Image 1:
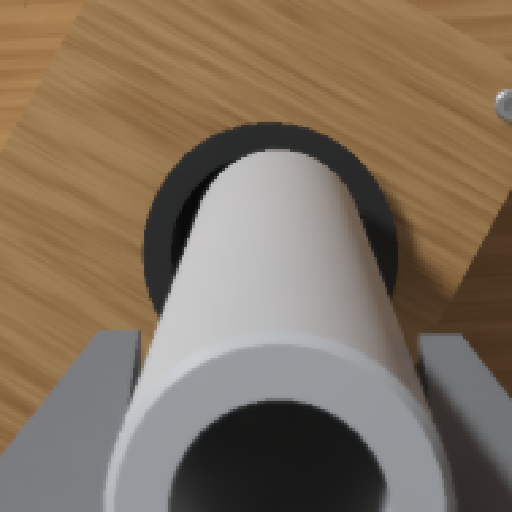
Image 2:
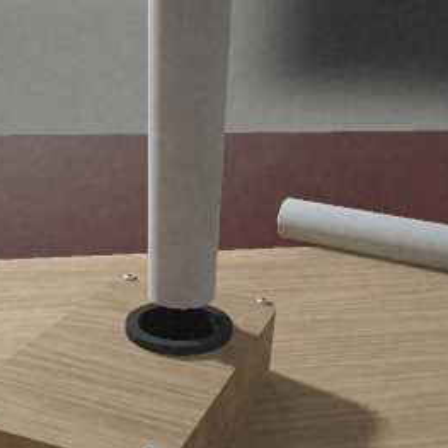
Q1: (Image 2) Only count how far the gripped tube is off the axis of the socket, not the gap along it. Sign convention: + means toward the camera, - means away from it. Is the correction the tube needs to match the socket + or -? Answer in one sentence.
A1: The correction is +.
